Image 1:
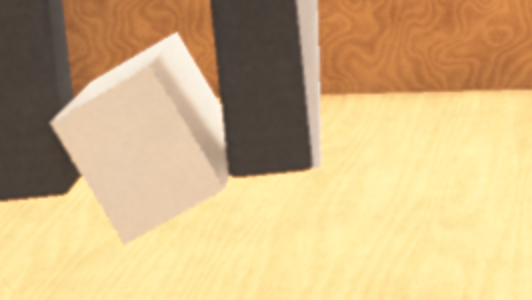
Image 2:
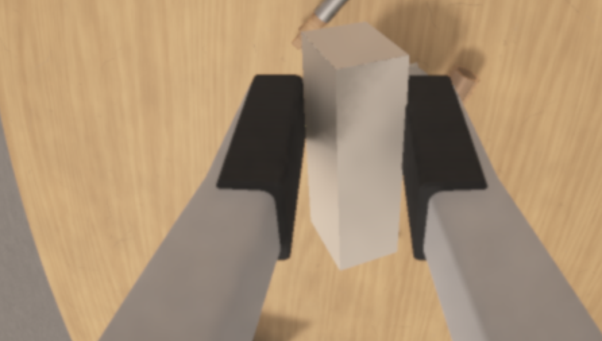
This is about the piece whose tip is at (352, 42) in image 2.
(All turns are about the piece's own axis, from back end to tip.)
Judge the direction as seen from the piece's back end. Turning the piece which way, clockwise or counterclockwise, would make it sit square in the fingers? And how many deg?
Counterclockwise, 24°
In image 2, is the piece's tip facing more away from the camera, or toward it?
Toward
